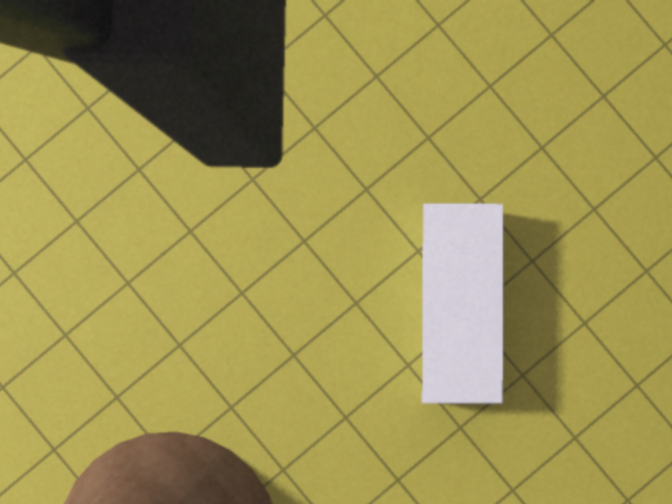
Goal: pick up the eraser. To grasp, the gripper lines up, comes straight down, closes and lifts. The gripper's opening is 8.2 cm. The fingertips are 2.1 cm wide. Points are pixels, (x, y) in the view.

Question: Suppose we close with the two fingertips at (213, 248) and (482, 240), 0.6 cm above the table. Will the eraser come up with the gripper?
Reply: No.
